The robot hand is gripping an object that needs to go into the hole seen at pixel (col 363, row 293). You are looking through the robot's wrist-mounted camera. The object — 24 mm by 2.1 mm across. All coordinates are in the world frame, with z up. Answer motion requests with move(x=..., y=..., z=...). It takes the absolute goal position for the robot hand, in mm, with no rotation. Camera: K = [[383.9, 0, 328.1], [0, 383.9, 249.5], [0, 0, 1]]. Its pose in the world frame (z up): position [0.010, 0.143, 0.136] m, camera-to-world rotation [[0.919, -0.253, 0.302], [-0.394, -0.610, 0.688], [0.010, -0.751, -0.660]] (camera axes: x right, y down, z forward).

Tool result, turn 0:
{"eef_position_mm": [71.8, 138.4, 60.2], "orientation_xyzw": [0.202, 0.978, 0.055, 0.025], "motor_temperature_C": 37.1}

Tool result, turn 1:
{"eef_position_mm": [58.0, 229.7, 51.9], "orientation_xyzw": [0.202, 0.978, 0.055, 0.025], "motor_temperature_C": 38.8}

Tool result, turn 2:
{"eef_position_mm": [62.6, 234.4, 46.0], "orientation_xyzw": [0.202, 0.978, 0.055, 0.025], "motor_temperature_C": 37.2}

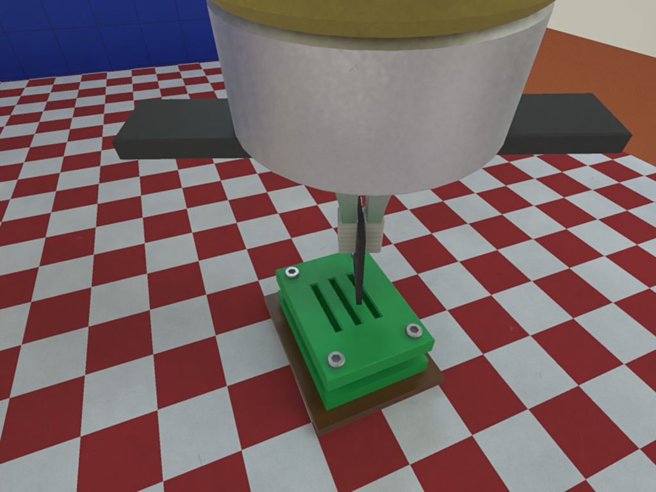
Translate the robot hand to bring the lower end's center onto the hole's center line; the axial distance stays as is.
move(x=63.2, y=230.0, z=46.0)
